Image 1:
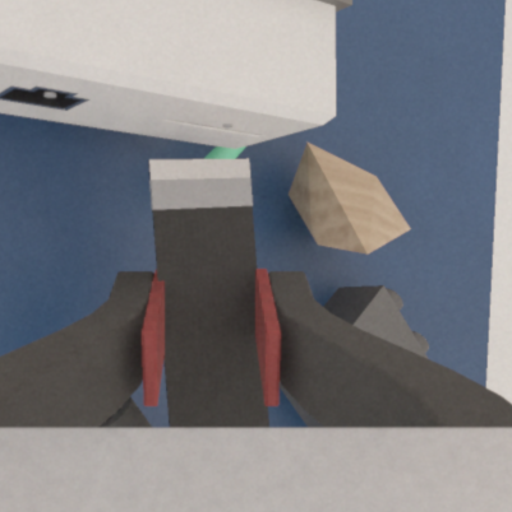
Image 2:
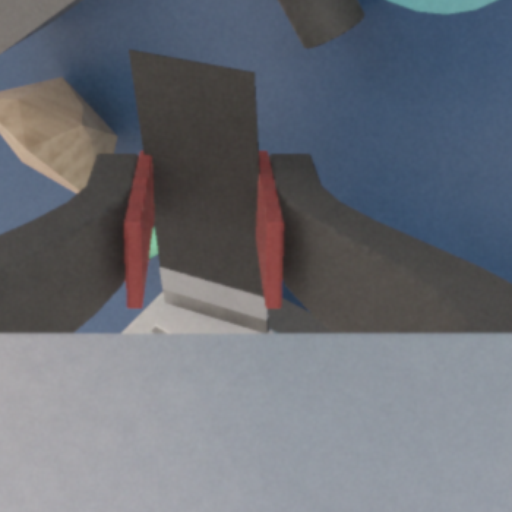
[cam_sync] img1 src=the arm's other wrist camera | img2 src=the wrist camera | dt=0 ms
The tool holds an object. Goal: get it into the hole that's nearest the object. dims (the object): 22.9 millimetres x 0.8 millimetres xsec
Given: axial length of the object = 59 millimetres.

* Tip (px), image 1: (199,159)
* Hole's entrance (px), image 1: (215,128)
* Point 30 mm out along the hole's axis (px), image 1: (215,277)
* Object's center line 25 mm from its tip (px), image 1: (209,279)
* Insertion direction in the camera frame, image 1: [0.00, -1.00, 0.06]
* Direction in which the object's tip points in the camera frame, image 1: [-0.08, -1.00, 0.00]
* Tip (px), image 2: (215,316)
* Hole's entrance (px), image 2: (199,354)
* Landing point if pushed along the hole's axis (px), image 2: (215,334)
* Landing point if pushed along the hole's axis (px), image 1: (199,134)

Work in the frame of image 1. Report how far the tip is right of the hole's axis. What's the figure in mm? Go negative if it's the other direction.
-3.3

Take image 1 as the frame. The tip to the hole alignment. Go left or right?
Right

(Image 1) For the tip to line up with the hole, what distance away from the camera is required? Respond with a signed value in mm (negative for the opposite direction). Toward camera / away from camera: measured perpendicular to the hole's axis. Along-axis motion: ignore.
-5.2

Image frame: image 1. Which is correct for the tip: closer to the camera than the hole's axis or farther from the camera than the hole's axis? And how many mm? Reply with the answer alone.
5.2 mm farther

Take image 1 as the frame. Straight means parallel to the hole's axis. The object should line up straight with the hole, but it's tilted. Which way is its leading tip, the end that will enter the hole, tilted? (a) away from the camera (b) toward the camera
b

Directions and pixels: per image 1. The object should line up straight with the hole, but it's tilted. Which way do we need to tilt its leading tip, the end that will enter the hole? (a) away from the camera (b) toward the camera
a

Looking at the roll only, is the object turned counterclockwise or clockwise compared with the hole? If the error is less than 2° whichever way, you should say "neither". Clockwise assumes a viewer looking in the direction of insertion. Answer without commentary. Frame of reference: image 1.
Counterclockwise

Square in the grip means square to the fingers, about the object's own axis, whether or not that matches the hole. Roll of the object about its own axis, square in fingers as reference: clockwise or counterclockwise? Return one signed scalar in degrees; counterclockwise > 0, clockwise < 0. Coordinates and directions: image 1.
-26

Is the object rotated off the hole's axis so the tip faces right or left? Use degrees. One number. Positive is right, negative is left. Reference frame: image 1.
-4

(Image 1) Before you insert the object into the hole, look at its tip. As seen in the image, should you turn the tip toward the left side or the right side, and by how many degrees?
The right side, 4 degrees
